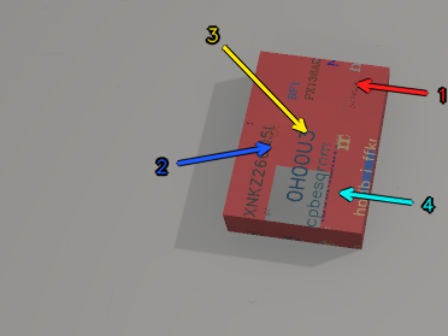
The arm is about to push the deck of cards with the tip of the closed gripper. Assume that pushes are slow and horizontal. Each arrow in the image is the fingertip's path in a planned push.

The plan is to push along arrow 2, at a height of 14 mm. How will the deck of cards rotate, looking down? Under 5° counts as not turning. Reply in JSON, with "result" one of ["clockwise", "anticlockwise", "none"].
{"result": "none"}
